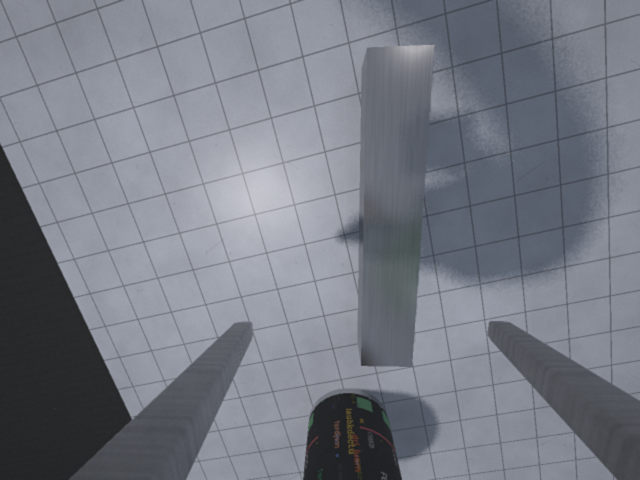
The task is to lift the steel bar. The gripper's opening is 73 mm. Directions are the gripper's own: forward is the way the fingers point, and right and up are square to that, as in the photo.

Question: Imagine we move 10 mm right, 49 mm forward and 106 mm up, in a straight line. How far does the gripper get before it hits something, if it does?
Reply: All the way

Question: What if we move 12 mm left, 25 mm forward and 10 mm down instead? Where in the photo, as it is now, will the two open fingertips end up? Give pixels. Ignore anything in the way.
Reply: (243, 317) and (420, 316)

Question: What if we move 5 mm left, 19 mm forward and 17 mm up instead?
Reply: (249, 258) and (449, 255)
